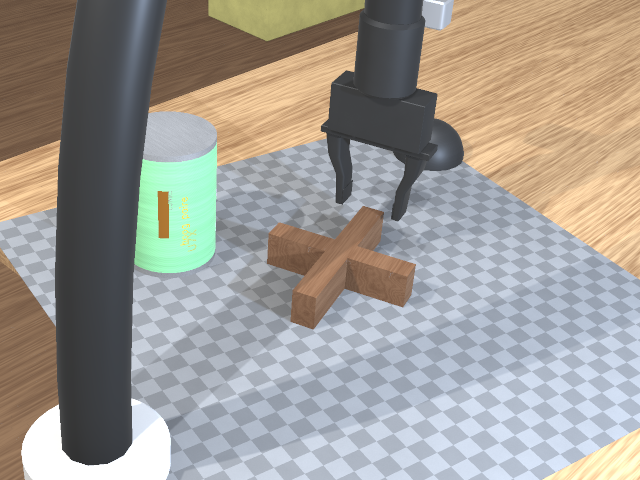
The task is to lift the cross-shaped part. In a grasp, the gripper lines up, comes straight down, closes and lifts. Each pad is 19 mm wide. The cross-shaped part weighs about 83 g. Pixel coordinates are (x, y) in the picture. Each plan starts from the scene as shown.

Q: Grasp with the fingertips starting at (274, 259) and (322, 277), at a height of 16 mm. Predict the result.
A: A finger hits the cross-shaped part on the way in.

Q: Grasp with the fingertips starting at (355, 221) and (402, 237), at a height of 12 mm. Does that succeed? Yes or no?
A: Yes

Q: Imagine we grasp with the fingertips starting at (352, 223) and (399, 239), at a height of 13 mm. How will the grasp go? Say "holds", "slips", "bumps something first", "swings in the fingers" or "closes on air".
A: holds

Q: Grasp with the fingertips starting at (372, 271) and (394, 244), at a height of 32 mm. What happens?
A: The fingers miss it, and close on air.

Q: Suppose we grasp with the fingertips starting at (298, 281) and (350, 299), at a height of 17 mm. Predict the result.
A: It's held firmly, and lifts cleanly.

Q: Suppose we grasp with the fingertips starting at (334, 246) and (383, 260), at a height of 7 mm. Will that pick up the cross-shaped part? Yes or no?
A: Yes

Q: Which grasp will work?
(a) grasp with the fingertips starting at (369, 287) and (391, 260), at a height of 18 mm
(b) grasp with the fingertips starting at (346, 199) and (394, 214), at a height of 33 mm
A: (a)

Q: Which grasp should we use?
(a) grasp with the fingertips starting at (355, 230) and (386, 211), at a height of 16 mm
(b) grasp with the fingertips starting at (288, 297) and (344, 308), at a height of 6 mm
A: (b)
